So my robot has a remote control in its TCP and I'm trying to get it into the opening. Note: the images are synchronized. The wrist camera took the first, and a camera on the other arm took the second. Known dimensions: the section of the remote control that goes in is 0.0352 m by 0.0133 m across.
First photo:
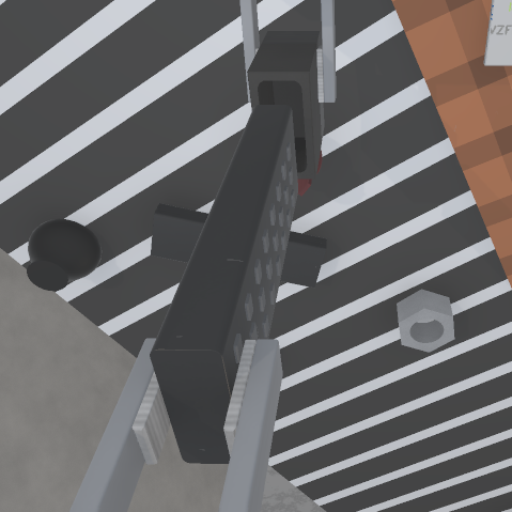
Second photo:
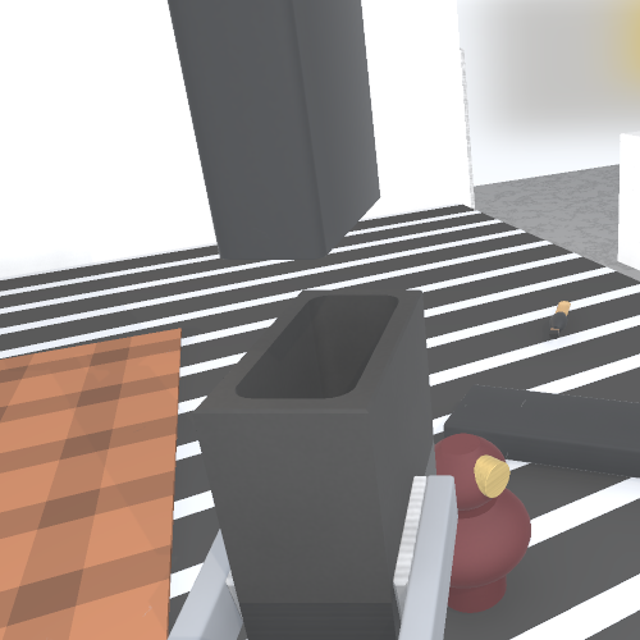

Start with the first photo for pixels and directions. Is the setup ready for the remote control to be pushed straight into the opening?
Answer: Yes. It's lined up and straight, so slide it straight in.
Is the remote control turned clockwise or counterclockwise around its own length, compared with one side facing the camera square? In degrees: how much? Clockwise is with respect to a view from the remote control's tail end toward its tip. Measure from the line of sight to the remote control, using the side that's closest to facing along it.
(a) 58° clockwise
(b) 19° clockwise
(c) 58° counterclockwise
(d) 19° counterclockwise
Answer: d
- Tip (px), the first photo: x=276, y=151
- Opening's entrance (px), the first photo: x=283, y=128
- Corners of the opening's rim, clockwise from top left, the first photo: x=256, y=80, x=301, y=80, x=307, y=172, x=267, y=172
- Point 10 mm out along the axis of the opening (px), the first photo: x=279, y=140
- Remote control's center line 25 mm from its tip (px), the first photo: x=266, y=188
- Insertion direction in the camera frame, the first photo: [0.01, -0.57, 0.82]
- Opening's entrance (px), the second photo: x=328, y=338
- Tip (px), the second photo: x=312, y=222
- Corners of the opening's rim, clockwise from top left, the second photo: x=313, y=295, x=402, y=295, x=349, y=398, x=226, y=398
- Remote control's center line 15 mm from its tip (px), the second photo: x=296, y=114
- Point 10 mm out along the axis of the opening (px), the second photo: x=319, y=277
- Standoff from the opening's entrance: 18.4 mm
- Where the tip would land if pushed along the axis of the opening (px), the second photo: x=328, y=338
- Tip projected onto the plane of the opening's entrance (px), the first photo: x=283, y=128
